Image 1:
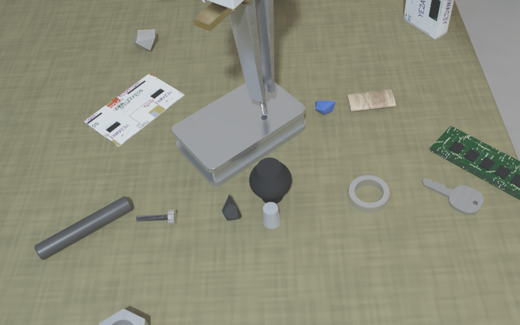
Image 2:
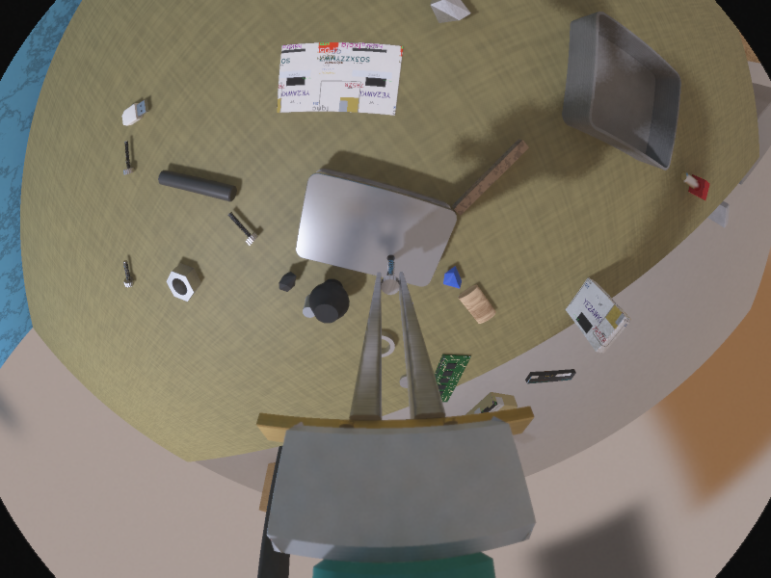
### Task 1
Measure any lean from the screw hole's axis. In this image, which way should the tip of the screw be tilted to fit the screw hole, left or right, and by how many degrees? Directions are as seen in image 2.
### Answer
Left, 3 degrees

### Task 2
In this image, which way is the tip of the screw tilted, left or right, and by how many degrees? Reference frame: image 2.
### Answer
Right, 3 degrees
